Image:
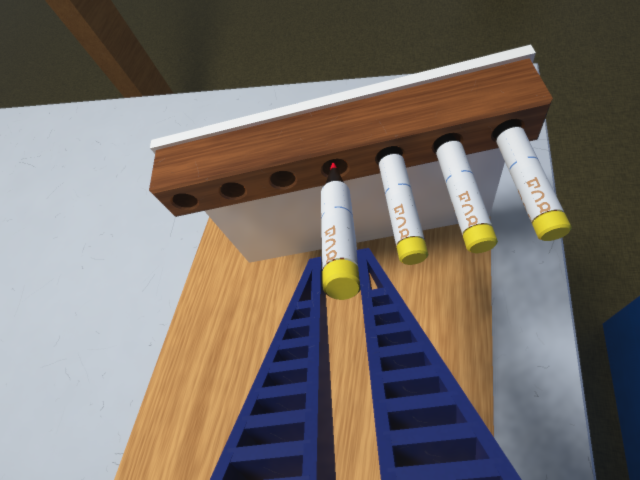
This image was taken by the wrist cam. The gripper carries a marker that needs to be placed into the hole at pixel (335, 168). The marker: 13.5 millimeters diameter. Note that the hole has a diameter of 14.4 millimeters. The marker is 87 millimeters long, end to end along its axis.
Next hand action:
Swing the marker's rear end 19° to the far side, pivoting on its leading end. Shift the marker 0.7 mm right and 15.3 mm to the far side. Then push it straight in.
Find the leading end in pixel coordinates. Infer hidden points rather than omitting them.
[333, 164]
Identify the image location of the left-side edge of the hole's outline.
[322, 170]
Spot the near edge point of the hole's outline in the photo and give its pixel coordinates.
[334, 160]
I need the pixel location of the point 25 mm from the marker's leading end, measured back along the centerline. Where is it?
[335, 190]
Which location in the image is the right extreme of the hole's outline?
[347, 167]
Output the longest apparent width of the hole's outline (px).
26 px
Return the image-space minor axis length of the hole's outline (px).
17 px
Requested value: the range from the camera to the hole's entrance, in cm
22.2 cm
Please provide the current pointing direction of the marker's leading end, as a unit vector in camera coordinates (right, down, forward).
[0.00, -0.65, 0.76]
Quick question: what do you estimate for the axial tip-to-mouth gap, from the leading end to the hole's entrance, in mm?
9.7 mm
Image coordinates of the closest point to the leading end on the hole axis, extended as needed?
[337, 182]
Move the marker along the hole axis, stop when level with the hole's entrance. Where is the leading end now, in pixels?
[331, 150]
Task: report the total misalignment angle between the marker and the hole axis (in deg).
19°
